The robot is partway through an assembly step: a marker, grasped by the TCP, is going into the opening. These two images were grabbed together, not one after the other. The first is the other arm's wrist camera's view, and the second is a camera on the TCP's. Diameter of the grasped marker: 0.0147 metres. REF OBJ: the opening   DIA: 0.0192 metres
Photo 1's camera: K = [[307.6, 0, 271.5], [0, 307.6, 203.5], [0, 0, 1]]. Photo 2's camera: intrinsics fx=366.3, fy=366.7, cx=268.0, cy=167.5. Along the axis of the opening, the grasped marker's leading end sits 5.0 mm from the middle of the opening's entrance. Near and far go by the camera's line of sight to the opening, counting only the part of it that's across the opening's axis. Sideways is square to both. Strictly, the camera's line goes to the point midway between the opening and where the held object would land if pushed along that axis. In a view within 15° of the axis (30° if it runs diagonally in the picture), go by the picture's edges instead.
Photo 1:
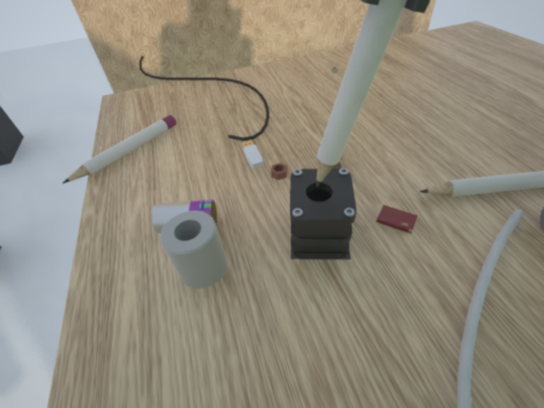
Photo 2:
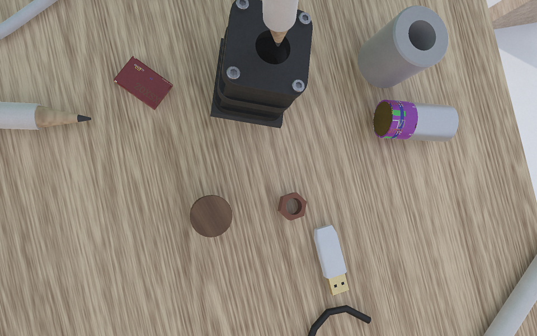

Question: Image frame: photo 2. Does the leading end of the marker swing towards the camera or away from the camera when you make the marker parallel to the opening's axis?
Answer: towards

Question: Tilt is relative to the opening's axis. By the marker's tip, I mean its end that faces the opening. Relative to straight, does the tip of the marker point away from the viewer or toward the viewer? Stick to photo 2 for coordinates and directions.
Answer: away

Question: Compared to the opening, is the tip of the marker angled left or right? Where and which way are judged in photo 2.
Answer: Right.

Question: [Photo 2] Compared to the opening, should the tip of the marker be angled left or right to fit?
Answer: Left.

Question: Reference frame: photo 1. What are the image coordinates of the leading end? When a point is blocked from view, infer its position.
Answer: (317, 186)

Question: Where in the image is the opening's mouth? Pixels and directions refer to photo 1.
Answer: (319, 191)

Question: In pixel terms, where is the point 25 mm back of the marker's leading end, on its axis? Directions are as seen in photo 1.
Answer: (327, 159)

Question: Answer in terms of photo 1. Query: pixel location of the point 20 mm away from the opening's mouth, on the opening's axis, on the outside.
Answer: (320, 171)

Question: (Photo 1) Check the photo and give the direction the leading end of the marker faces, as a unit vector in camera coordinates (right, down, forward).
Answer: [-0.15, 0.65, 0.75]

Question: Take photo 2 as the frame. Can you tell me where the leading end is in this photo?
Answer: (277, 45)

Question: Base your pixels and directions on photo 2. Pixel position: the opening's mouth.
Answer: (273, 47)

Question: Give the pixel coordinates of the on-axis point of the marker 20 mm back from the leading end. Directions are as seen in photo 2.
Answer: (279, 24)

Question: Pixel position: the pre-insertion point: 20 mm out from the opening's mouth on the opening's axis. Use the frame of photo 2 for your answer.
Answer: (283, 27)

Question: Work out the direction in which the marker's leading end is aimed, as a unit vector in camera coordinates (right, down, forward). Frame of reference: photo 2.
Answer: [0.00, 0.14, 0.99]

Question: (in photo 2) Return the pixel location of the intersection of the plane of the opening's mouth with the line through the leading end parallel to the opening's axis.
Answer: (275, 49)

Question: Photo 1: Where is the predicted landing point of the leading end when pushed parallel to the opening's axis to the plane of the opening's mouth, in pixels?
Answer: (317, 190)

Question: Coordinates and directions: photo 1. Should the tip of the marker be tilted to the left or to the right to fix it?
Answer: The tip should be tilted to the right.
